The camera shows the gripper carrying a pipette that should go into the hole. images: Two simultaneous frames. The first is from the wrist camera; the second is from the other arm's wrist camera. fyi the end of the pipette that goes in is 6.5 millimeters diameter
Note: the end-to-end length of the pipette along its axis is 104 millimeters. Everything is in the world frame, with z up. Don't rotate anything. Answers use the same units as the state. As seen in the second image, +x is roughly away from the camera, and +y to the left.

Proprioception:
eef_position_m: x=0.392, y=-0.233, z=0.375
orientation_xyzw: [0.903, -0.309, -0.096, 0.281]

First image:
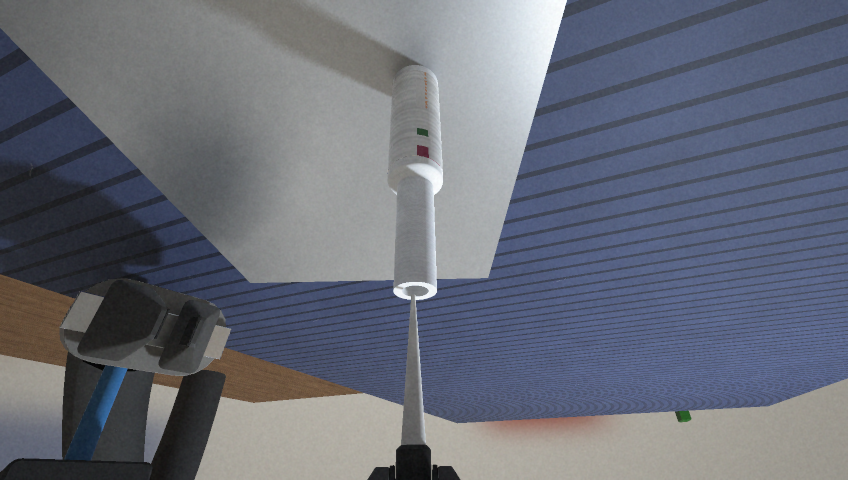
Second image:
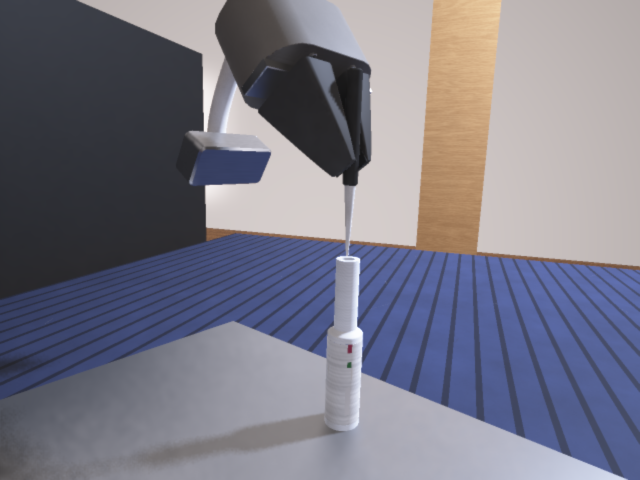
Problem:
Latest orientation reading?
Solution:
[0.903, -0.309, -0.096, 0.281]
